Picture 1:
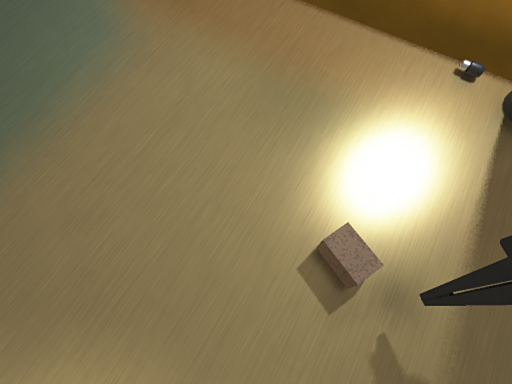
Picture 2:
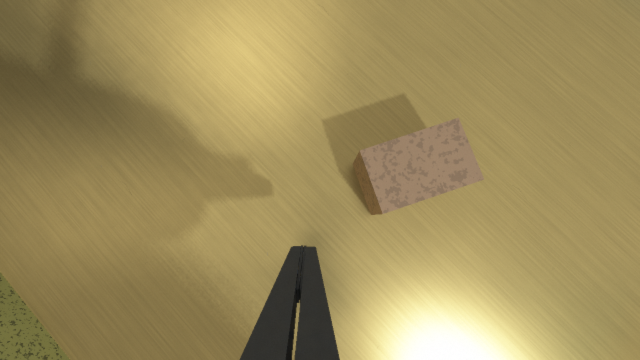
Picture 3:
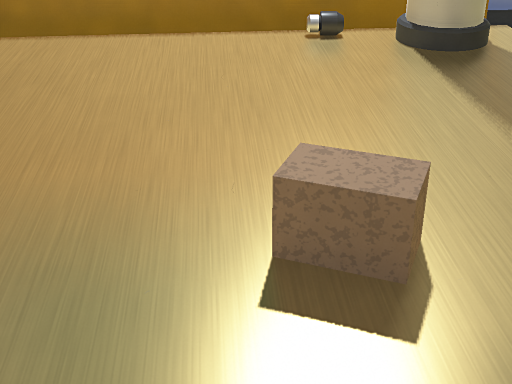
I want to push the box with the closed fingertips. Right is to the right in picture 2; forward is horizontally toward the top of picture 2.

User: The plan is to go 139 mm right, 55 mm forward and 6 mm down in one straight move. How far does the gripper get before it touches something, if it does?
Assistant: All the way
